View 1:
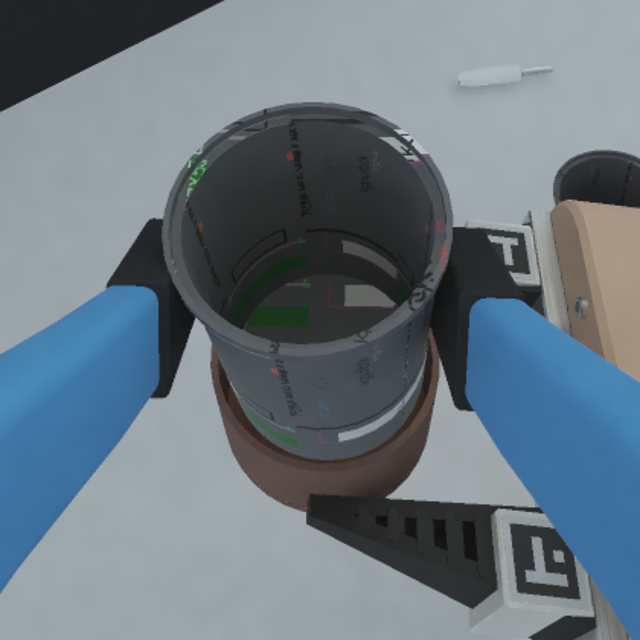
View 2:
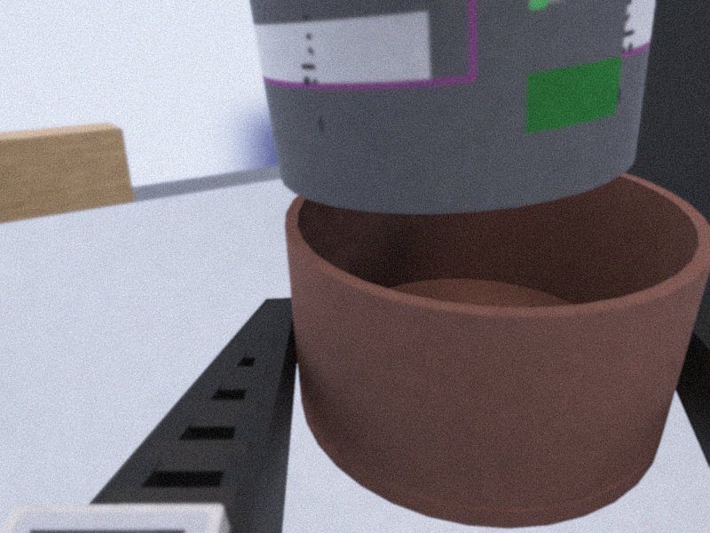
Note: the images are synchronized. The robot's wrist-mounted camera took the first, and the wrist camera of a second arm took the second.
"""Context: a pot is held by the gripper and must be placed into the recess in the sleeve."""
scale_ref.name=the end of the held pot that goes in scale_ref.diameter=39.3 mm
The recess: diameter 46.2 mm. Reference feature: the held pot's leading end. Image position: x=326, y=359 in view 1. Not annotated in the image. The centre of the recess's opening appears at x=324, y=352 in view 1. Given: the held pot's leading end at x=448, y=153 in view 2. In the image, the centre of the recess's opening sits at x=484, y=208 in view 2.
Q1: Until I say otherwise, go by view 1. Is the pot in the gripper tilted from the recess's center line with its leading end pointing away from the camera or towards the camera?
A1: away

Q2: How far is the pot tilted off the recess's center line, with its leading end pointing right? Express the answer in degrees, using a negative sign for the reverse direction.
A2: 2.6

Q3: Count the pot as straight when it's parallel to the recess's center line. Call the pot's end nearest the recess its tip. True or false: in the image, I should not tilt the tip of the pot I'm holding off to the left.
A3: False

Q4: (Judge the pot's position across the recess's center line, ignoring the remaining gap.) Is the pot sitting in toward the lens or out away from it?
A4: in

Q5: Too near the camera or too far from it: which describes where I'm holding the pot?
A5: Too near the camera.

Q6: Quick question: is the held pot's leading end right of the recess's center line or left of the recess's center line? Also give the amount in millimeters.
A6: 0.5 mm right

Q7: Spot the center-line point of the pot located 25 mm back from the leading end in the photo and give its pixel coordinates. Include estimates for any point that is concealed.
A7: x=318, y=305

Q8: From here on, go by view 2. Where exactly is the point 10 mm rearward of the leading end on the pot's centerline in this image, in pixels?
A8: x=445, y=63

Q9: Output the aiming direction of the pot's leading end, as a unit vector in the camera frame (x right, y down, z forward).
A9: [0.10, 0.90, 0.42]

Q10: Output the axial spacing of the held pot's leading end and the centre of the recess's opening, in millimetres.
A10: 7.3

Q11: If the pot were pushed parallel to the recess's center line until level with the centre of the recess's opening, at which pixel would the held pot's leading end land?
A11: x=445, y=211

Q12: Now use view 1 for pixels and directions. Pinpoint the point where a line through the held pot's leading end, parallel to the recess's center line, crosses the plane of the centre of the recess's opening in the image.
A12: x=327, y=374

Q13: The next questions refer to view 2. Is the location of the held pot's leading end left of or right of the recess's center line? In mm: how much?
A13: 4.7 mm left
